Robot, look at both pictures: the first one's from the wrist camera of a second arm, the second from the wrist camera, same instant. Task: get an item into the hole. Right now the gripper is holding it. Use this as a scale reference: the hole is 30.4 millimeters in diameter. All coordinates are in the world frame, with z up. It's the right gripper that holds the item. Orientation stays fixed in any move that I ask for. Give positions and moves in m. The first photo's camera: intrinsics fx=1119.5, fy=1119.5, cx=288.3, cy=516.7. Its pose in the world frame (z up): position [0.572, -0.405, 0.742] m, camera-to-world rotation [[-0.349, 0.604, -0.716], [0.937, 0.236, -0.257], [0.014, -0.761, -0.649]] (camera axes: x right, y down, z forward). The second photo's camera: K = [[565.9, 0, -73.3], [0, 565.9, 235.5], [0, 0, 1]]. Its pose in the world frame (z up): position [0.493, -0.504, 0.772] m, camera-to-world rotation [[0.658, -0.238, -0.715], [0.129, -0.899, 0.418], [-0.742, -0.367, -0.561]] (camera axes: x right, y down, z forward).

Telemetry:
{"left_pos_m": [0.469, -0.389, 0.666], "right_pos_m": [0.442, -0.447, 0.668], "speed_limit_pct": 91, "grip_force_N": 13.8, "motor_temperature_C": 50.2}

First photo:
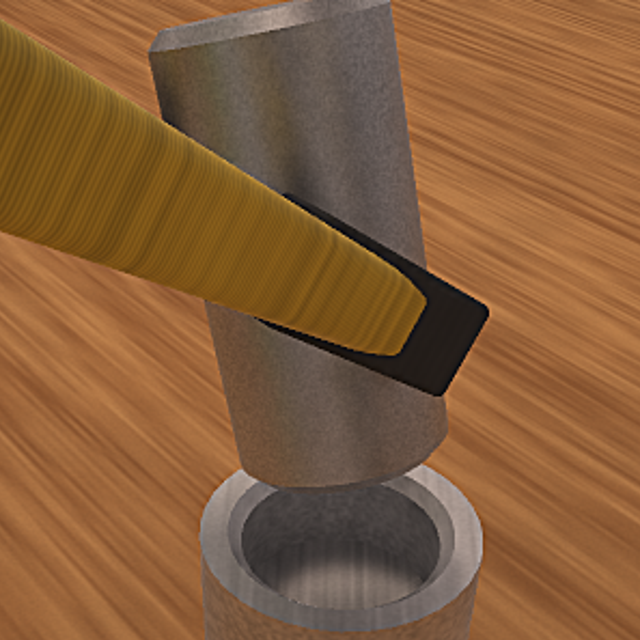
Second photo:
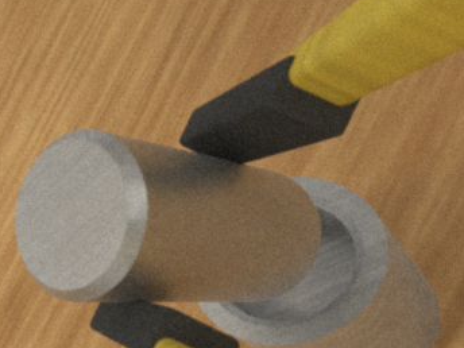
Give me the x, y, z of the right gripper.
[0.442, -0.447, 0.668]
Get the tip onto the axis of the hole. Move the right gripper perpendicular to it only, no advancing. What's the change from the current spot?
[0.000, 0.000, 0.000]
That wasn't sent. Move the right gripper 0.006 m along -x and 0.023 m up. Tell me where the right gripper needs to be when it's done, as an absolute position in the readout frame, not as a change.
[0.436, -0.447, 0.691]
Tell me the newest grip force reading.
13.8 N
